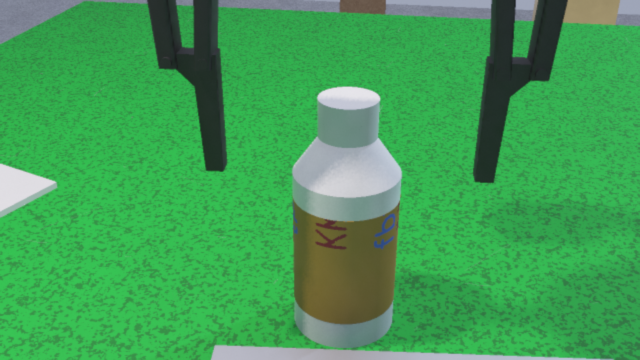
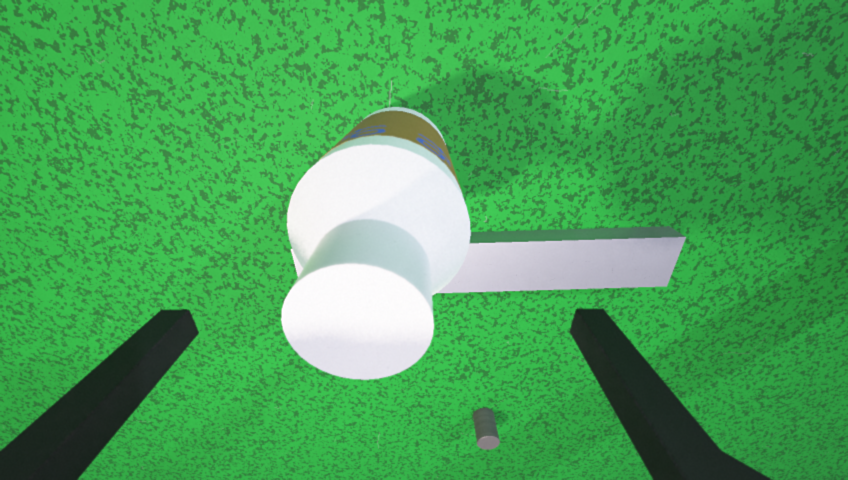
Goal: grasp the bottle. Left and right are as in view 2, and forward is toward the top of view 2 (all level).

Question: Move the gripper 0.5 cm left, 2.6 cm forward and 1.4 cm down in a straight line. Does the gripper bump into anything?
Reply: No.
